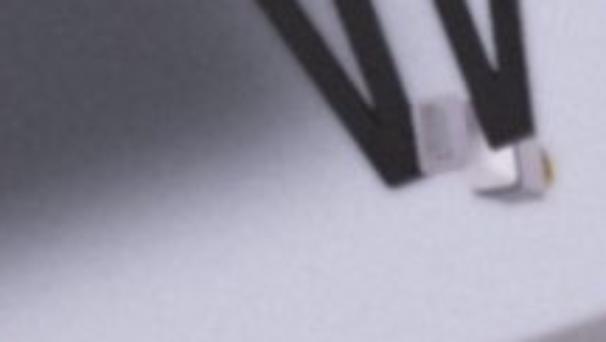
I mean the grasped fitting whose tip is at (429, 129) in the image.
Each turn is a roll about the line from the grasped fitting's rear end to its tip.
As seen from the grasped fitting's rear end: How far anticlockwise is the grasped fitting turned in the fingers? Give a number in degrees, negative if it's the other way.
13
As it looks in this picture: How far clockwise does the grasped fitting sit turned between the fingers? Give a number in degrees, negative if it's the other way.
13
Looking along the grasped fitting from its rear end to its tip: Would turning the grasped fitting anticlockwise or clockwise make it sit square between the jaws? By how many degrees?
13° clockwise
